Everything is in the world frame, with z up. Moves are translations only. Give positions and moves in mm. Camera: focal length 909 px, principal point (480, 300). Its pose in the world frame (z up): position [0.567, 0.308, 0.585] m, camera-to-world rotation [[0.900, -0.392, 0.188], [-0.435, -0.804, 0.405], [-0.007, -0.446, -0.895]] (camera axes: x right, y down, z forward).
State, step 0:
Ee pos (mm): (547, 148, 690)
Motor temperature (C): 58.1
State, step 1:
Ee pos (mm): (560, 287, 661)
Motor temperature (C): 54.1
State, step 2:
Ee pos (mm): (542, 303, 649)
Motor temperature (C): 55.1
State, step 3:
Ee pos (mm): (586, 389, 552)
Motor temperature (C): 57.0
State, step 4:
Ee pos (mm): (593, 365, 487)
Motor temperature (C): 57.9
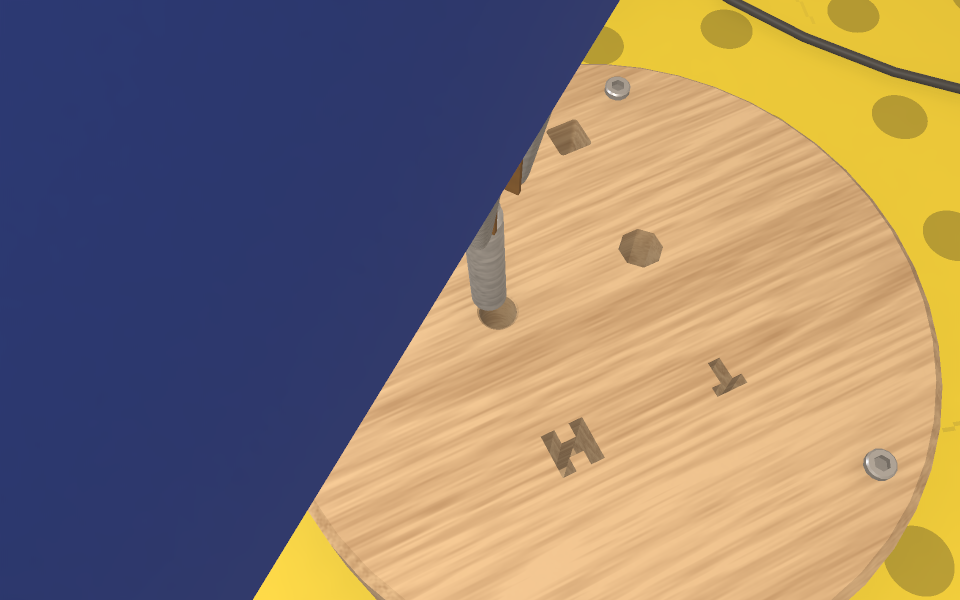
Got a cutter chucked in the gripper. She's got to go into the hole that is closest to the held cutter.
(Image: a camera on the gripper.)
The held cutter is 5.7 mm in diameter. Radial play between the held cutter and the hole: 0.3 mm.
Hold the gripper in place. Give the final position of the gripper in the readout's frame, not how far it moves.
(593, 365, 487)
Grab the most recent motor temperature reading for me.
57.9 C
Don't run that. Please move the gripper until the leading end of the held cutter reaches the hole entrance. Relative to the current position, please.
(0, -2, -2)
